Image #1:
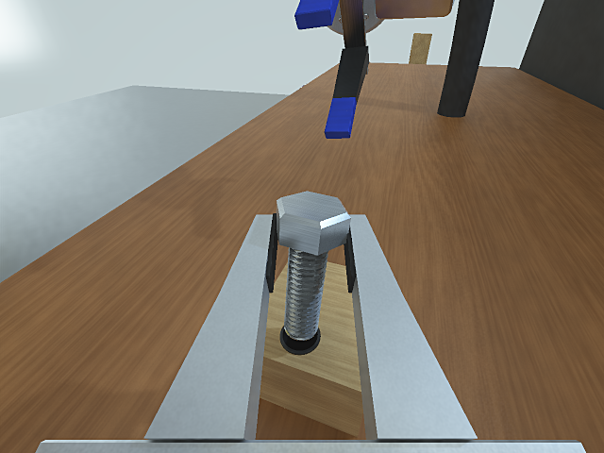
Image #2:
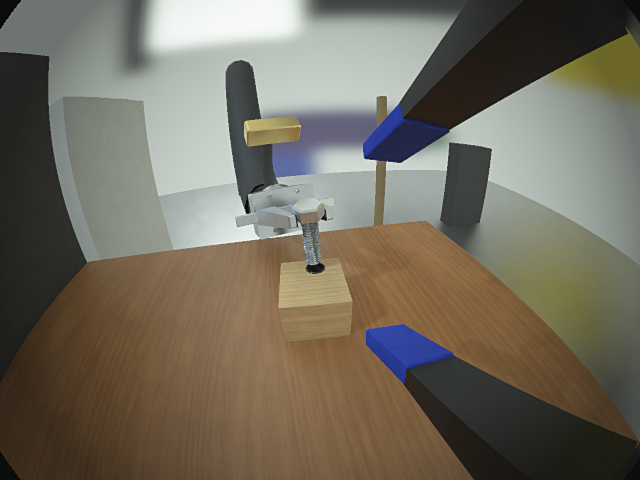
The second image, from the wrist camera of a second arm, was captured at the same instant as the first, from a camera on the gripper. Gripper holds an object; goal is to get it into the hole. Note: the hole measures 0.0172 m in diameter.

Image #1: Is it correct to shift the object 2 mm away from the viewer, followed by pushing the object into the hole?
Not yet. Swing the object's top 5° to the left and 6° toward the viewer, pivoting on its bottom. Then make that move, and slide it straight in.
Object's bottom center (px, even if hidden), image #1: [300, 327]
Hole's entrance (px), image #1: [300, 334]
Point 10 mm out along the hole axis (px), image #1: [299, 321]
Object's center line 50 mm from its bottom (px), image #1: [309, 236]
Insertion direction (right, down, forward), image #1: [0.00, 0.82, 0.58]
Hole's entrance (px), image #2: [315, 267]
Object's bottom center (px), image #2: [313, 260]
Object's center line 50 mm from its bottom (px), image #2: [308, 217]
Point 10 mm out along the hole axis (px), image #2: [314, 259]
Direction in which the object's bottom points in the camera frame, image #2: [0.07, 0.81, 0.58]
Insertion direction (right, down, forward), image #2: [0.04, 0.88, 0.47]
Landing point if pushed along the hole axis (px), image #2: [314, 266]
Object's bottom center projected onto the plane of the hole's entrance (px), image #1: [301, 337]

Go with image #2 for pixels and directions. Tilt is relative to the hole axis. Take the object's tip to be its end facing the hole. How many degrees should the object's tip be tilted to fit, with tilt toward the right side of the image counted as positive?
-2°

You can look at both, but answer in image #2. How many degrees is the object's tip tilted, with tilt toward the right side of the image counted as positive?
2°

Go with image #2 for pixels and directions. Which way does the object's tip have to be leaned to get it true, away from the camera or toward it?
Toward

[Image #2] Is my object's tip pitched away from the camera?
Yes.
